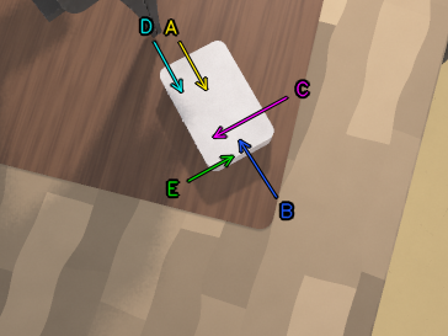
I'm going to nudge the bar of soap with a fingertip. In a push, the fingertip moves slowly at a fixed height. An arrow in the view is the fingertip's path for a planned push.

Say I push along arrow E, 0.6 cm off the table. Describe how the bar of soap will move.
It slides, and turns counterclockwise by about 20° (seen from above).
